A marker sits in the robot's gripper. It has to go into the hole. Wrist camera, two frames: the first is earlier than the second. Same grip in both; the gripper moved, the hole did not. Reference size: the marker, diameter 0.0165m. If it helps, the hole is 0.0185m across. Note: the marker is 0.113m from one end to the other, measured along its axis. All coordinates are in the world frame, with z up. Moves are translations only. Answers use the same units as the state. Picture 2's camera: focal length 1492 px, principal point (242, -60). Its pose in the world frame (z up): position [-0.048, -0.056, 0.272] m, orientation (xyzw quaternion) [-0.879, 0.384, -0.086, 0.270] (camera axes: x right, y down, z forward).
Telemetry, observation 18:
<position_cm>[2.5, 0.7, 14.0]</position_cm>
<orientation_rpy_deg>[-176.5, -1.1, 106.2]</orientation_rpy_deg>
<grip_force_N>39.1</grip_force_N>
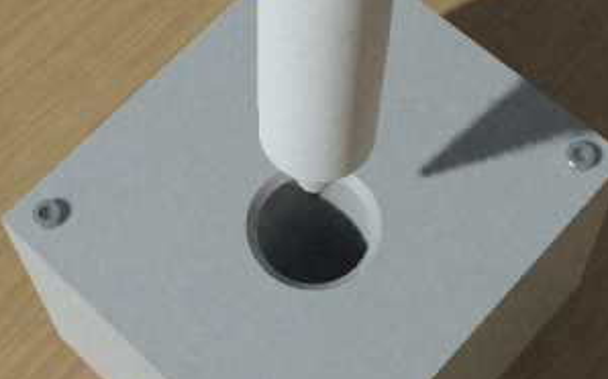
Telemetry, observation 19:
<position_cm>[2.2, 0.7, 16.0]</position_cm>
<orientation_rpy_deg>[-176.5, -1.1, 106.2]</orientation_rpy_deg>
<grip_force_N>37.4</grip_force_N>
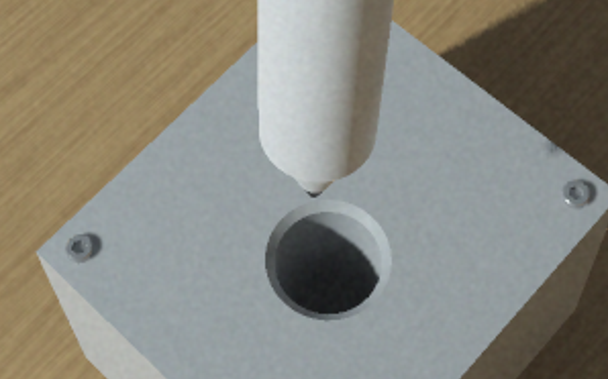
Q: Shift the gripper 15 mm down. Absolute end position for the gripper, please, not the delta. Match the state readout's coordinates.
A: [2.2, 0.7, 14.5]
